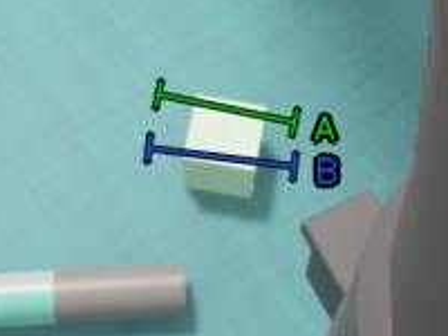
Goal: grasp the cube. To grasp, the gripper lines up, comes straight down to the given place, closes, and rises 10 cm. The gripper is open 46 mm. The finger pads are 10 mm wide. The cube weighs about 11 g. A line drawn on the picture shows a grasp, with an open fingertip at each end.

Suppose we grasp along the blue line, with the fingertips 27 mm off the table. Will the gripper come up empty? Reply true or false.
true
